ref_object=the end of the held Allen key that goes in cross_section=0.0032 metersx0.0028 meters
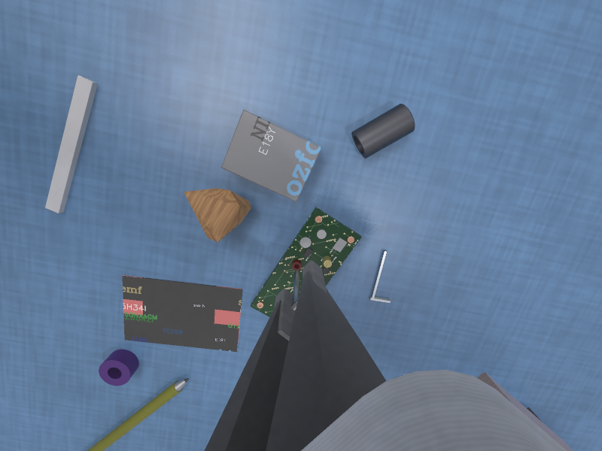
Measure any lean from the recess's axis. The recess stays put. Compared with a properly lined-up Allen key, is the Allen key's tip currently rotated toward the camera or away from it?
The tip is rotated 2.9° toward the camera.

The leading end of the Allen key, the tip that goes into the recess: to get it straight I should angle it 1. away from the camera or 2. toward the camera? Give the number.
1
